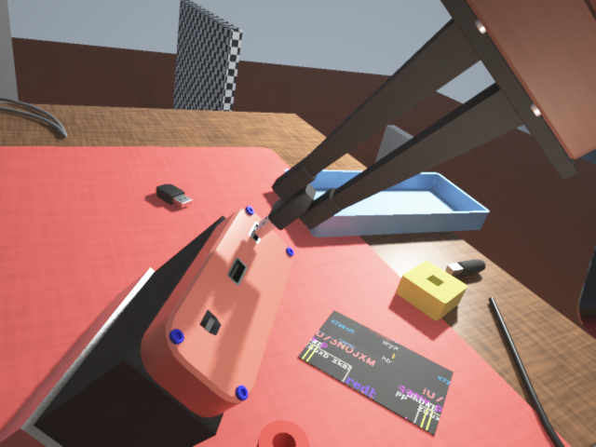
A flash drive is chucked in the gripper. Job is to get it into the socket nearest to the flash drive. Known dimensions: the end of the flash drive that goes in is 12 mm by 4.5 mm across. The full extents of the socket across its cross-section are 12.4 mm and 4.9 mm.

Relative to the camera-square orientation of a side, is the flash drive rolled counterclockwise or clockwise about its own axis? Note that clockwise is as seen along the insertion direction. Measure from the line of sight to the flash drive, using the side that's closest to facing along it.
counterclockwise
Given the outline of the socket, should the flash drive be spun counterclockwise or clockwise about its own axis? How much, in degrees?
0 degrees
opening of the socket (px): [256, 232]
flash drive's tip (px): [259, 230]
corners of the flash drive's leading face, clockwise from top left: [259, 221], [265, 227], [260, 239], [253, 232]
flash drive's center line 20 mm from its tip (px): [289, 207]
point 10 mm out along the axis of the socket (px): [270, 221]
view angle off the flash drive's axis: 60 degrees
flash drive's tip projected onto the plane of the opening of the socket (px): [256, 232]
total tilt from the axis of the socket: 0 degrees
